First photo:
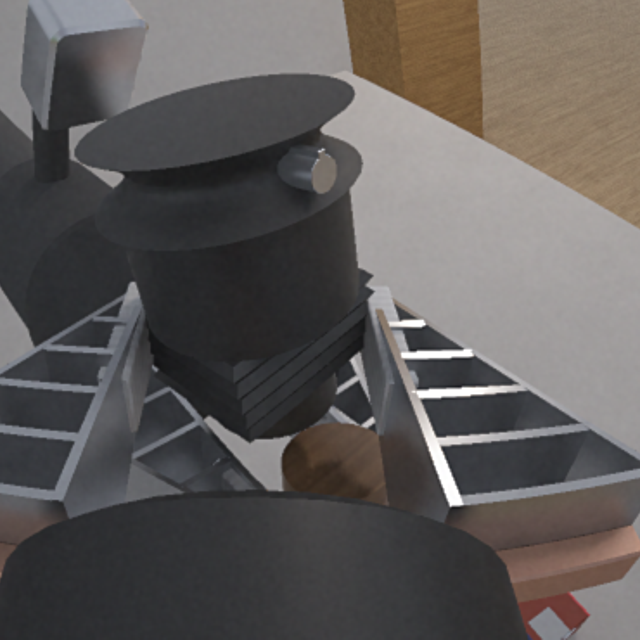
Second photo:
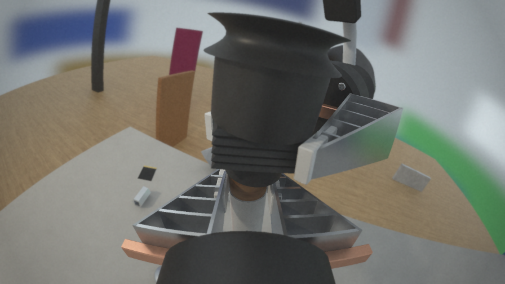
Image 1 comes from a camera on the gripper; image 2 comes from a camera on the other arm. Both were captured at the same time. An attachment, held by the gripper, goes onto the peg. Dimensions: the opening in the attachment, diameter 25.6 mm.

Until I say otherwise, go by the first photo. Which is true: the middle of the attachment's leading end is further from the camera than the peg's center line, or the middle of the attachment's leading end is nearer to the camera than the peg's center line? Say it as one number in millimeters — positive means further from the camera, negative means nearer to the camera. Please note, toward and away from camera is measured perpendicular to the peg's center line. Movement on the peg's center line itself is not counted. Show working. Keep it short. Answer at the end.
The first photo: leading end at (273, 393), peg at (337, 460)
The second photo: leading end at (253, 165), peg at (248, 159)
Let g be the gap along the axis, d the offset away from the first photo's camera, and s the offset to the right in the first photo
s ≈ -13.9 mm
In the first photo it looks 15.3 mm out along the axis: 0.68 g + 0.73 d + 0.05 s = 15.3
In the second photo it looks -3.2 mm out along the axis: 0.79 g - 0.46 d + 0.41 s = -3.2
Solving: g = 10.3 mm, d = 12.3 mm
=> 12.3

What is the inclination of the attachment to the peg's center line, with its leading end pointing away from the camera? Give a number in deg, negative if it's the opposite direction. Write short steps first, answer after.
If it were straight, the attachment would be seen about 50° from end-on
It's seen about 47° from end-on
Its rear end leans 50 - 47 = 3° nearer to the camera, so its leading end points further from the camera
=> 3

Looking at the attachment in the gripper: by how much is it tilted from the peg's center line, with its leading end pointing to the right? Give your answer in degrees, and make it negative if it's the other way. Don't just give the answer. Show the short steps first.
Leading end at (273, 393)
50 mm back along its center line: (231, 195)
If it were straight, that would be at (259, 187)
The difference has a component of 26.5 px to the left
At about 5.32 px/mm, that's 26.5 / 5.32 = 5.0 mm
Its rear end leans asin(5.0 / 50) = 6° that way, so its leading end points to the right
=> 6

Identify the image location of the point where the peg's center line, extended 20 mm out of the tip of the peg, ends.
(338, 393)

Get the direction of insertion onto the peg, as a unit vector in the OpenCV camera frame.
[0.05, 0.93, 0.37]

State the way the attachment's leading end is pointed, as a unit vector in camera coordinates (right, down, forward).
[0.15, 0.89, 0.42]

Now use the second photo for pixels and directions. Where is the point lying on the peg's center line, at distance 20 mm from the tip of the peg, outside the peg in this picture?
(249, 130)

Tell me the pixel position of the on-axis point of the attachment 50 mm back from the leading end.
(273, 64)

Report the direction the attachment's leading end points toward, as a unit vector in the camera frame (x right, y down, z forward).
[-0.15, 0.82, 0.56]

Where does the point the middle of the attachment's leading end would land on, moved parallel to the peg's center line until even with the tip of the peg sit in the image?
(252, 180)

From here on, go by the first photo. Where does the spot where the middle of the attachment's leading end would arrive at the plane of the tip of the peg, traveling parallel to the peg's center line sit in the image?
(275, 425)
